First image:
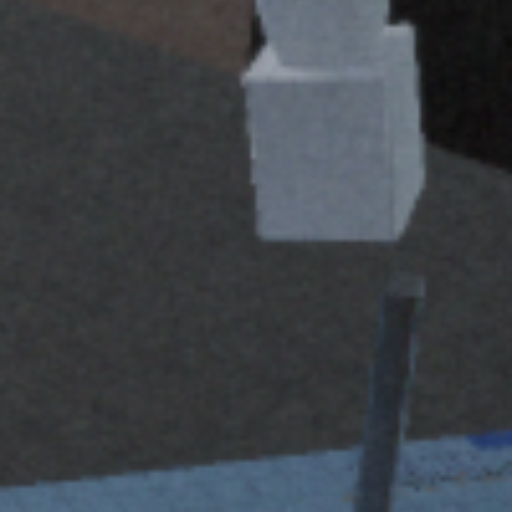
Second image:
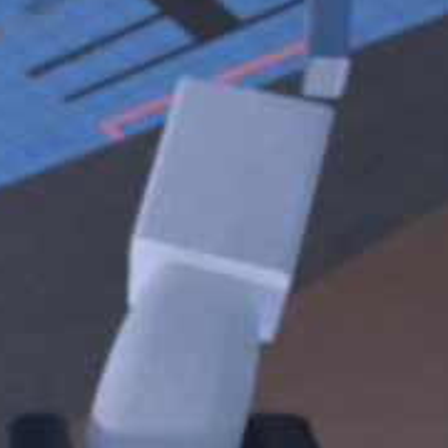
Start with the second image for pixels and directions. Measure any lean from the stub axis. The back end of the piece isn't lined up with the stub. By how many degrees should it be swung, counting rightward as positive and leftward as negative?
+11°
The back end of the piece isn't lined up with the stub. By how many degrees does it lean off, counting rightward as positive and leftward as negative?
-11°
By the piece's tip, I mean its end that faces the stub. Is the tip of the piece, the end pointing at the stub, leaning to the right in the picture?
Yes
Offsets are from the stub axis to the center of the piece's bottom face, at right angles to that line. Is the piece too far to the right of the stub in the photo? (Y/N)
N
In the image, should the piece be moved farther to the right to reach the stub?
Yes
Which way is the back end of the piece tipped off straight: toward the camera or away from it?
The back end is tipped away from the camera.
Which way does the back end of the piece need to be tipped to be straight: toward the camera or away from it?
The back end needs to be tipped toward the camera.
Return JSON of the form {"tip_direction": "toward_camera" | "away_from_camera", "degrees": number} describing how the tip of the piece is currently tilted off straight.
{"tip_direction": "toward_camera", "degrees": 3}
